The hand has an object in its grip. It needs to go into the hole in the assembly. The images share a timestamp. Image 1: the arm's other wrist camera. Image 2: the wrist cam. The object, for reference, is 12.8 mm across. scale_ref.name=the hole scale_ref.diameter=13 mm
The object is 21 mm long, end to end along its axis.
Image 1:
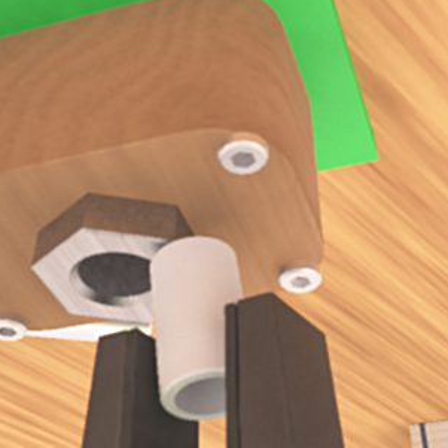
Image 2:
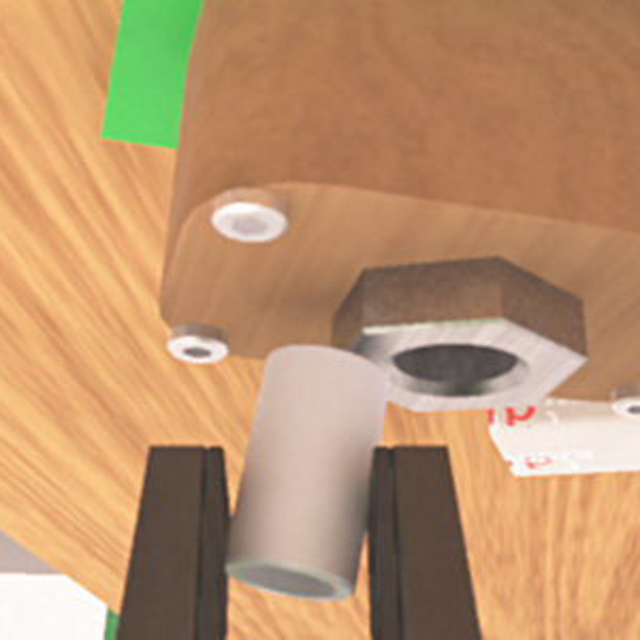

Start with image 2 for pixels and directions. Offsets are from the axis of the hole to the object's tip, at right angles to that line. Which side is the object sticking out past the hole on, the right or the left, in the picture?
left

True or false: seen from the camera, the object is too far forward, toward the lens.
True

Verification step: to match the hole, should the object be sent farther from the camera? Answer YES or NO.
YES

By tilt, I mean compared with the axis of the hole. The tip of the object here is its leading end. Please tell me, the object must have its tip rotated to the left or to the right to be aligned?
To the left.

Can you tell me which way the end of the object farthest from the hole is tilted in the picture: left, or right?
Left

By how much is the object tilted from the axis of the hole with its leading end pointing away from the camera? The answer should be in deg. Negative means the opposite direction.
+2

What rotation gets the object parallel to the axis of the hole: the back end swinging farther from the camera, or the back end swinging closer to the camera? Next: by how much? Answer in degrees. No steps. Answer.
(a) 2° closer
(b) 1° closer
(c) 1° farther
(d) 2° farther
d
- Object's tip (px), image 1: x=193, y=264
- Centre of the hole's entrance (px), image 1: x=118, y=280
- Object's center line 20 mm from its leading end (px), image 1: x=209, y=388
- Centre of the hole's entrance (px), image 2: x=455, y=371
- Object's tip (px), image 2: x=327, y=372
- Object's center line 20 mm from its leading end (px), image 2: x=289, y=570
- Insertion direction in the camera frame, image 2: [0.05, -0.85, 0.53]
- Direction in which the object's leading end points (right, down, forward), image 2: [0.19, -0.82, 0.54]
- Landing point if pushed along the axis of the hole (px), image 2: x=327, y=363
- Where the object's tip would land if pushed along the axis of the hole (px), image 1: x=193, y=258
